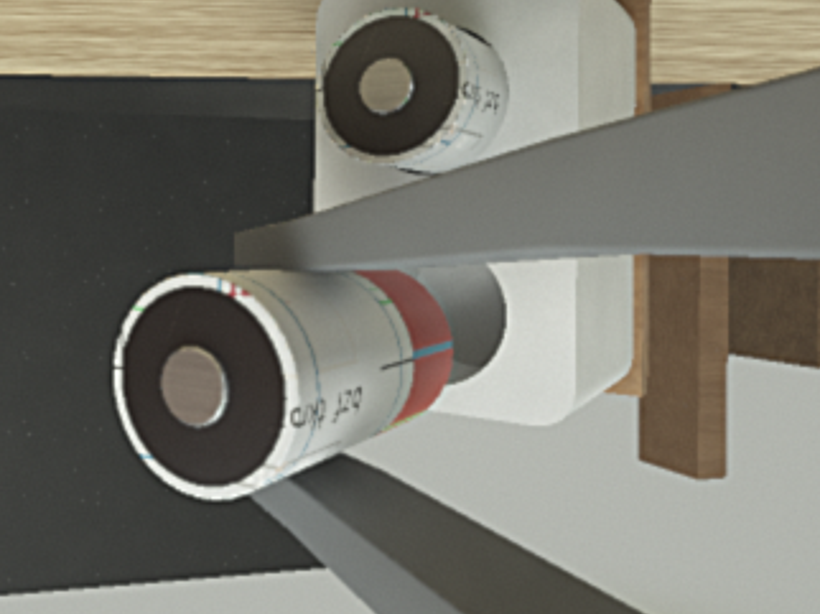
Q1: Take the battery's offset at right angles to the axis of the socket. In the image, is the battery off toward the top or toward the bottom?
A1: Bottom
